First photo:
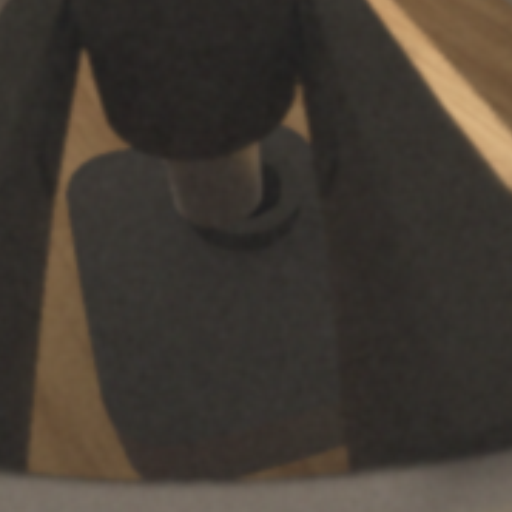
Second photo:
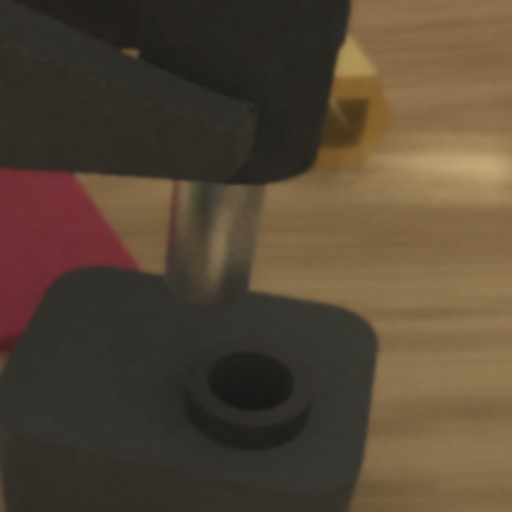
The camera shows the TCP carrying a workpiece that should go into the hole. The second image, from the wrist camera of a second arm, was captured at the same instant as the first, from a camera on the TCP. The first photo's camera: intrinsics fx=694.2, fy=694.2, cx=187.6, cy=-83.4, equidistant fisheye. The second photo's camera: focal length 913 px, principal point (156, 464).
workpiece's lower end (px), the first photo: (218, 194)
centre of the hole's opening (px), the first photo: (242, 186)
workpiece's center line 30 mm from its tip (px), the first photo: (188, 29)
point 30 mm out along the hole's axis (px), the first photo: (243, 46)
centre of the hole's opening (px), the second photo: (250, 380)
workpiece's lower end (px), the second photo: (206, 283)
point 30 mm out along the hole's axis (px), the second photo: (276, 199)
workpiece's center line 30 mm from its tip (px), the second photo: (235, 71)
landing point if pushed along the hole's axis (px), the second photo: (201, 343)
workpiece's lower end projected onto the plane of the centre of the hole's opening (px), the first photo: (219, 237)
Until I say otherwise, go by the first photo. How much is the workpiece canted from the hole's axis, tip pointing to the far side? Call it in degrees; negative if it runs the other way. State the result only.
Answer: 0
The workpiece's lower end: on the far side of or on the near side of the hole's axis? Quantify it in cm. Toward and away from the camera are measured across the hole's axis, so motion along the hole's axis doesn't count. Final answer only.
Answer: near side, 1.0 cm
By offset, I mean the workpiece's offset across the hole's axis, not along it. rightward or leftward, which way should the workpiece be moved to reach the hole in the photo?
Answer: rightward
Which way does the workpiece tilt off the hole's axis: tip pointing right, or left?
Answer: right
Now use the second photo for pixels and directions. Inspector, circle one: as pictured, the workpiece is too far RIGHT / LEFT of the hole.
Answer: Left
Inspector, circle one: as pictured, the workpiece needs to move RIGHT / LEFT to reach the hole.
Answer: Right
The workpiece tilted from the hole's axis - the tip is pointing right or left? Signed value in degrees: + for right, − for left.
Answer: -2
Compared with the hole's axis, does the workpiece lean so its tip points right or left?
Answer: left
